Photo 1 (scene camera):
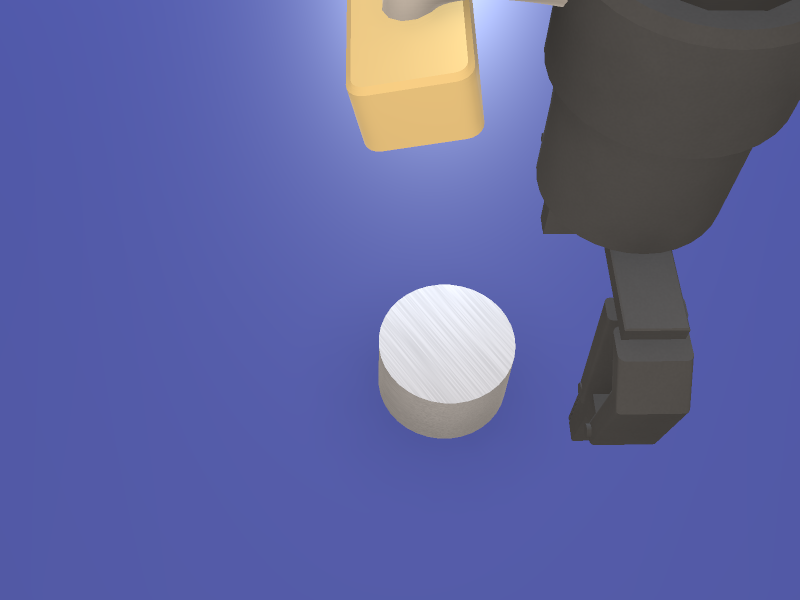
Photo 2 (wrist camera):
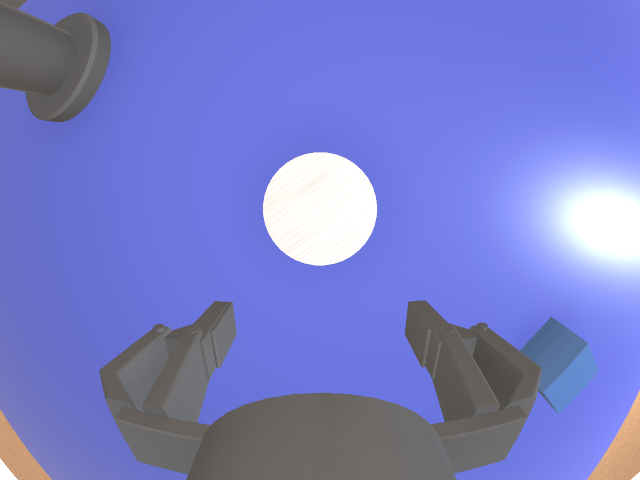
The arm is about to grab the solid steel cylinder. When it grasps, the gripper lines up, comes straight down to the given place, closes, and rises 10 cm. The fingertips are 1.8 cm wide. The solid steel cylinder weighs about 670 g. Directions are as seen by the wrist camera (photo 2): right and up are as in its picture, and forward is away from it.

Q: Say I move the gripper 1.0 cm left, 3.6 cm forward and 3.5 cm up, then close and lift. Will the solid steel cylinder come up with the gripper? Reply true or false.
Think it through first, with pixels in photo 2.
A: Open fingertips: [233, 246] and [374, 246]
Their height above the table: 0.8 cm
Way in: clear.
The fingers overlap it by 2.6 cm from their tips.
They meet a corner or a slope.
That's too steep for friction to hold.
Answer: false

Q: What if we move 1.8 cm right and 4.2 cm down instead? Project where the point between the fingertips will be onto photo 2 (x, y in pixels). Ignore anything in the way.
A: [355, 394]

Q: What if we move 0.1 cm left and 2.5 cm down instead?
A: [318, 368]

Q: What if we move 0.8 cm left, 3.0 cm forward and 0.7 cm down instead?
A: [306, 317]
